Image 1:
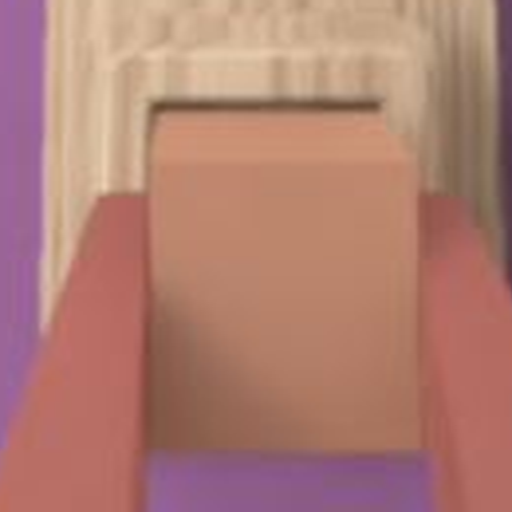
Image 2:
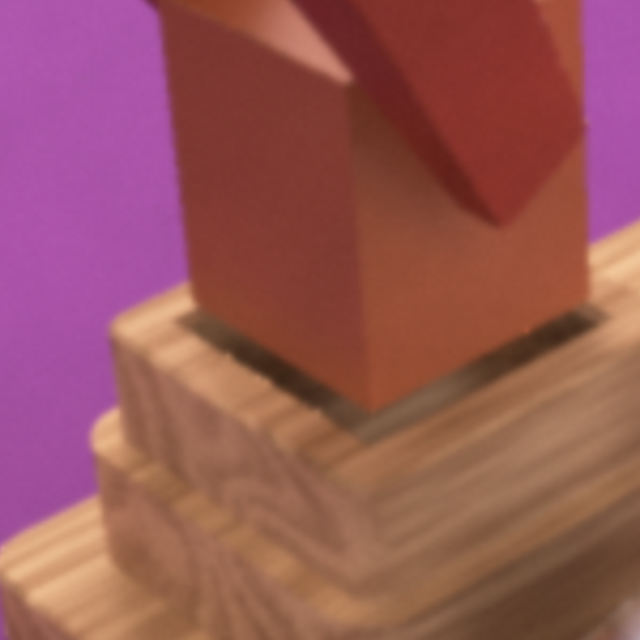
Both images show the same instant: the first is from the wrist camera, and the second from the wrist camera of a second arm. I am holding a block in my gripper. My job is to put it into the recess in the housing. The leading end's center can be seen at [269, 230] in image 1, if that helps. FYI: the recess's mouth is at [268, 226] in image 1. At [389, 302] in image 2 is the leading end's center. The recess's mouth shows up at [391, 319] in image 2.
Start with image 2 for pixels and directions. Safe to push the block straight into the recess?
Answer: Yes. It's lined up and straight, so guide it straight in.
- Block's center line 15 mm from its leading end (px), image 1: [279, 278]
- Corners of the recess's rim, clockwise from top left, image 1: [152, 104], [383, 104], [388, 353], [150, 353]
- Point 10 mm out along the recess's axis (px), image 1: [274, 256]
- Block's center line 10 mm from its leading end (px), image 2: [379, 161]
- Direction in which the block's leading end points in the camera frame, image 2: [0.06, 0.86, 0.51]
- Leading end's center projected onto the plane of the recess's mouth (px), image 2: [391, 319]
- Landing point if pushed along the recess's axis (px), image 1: [268, 226]
